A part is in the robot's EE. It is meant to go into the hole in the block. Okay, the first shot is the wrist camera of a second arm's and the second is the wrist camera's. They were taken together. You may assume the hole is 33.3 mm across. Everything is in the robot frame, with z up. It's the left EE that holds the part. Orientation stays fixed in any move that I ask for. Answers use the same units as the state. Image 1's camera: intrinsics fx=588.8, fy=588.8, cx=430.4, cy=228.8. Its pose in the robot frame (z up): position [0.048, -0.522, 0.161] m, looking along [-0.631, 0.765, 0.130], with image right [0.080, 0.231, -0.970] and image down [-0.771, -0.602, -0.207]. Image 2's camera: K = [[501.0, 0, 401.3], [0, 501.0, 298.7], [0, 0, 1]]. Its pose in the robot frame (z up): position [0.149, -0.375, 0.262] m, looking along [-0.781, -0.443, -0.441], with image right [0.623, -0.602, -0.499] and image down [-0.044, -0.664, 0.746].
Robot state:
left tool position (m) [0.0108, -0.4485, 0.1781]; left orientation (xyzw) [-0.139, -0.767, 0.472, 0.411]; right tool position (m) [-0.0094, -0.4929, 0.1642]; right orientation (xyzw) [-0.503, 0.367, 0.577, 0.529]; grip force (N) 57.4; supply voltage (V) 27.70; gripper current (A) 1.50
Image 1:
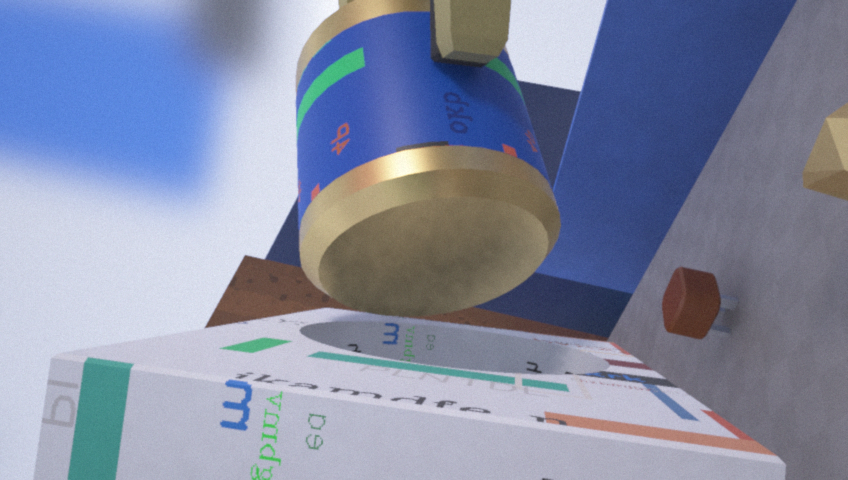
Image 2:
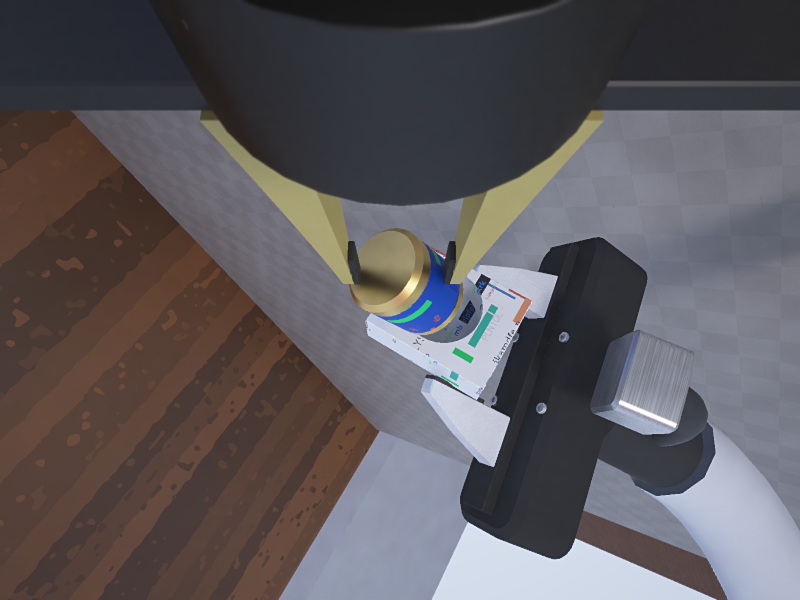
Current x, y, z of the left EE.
[0.0108, -0.4485, 0.1781]
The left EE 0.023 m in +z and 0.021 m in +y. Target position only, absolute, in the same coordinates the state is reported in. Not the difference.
[0.0108, -0.4275, 0.2011]
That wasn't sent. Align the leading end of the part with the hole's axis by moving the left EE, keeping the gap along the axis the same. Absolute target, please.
[0.0142, -0.4517, 0.1747]
